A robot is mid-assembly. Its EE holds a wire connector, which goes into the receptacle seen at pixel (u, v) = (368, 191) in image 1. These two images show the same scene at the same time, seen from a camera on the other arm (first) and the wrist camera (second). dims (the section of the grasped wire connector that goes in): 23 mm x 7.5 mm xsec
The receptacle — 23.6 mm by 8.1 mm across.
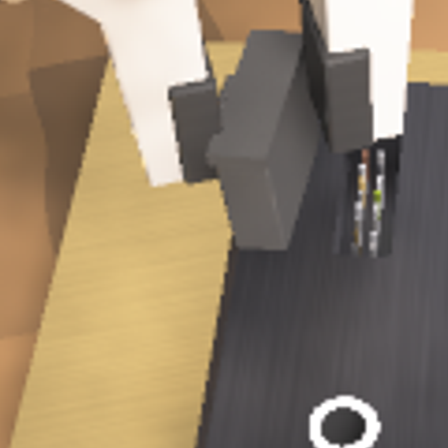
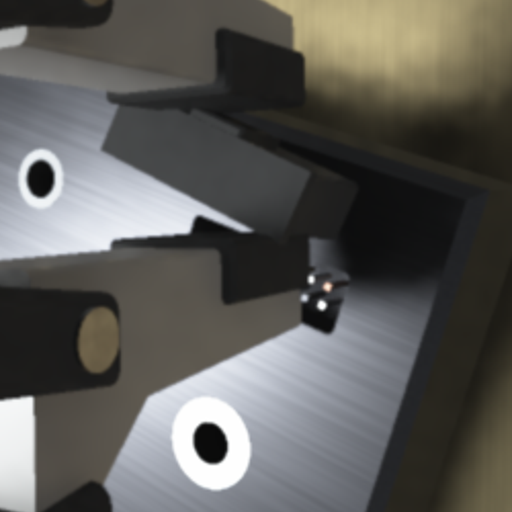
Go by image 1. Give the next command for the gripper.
Tilt the wire connector's rear end 4° right and 3° toward the camera, pivoting on its leading end. Twist it 6° counterclockwise, as seen from its rear end. Shift the wire connector 12.6 mm right. Then guide it straight in.

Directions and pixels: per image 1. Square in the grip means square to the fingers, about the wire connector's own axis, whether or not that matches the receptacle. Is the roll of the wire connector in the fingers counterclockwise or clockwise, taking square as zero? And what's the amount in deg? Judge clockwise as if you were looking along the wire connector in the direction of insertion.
Clockwise, 26°
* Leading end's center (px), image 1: x=279, y=189
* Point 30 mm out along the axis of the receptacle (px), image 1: x=362, y=35
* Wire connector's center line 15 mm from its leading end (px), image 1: x=262, y=111
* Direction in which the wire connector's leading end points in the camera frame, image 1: [0.09, 0.64, 0.76]
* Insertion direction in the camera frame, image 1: [0.01, 0.60, 0.80]
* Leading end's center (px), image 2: x=268, y=175
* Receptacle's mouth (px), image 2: x=260, y=272
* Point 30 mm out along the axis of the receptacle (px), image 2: x=116, y=294
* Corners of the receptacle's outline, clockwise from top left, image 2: x=194, y=212, x=351, y=275, x=332, y=337, x=179, y=269
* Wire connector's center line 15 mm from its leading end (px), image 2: x=214, y=163
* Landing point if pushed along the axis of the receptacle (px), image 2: x=274, y=175
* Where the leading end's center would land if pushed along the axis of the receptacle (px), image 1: x=280, y=197
